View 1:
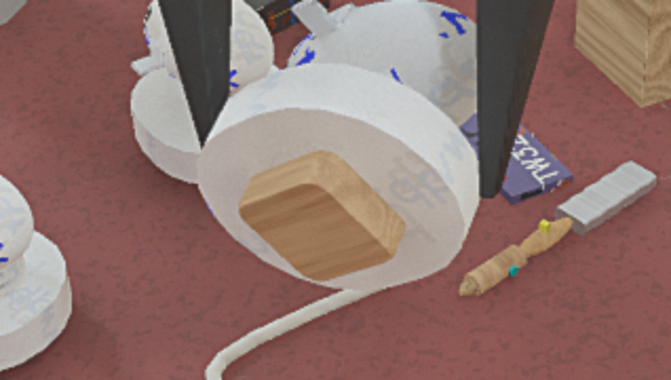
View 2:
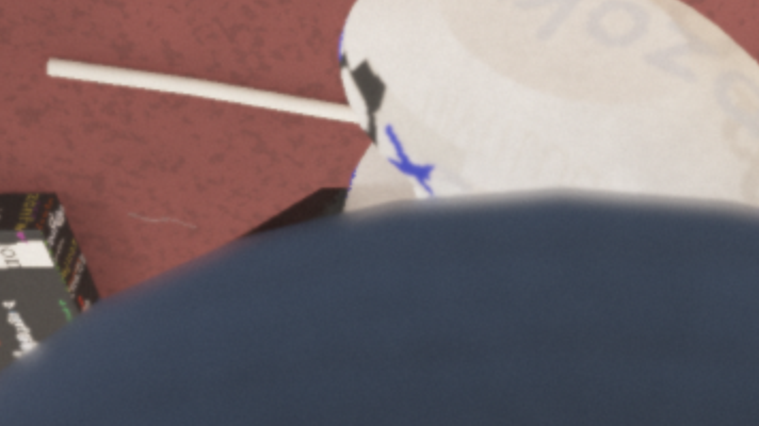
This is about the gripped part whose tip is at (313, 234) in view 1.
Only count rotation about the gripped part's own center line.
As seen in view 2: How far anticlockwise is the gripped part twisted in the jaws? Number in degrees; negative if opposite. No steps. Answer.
-31
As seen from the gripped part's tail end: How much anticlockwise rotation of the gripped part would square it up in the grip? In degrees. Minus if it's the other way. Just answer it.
31
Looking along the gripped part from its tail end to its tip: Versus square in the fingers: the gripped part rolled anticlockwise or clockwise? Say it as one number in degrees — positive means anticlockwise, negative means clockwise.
-31
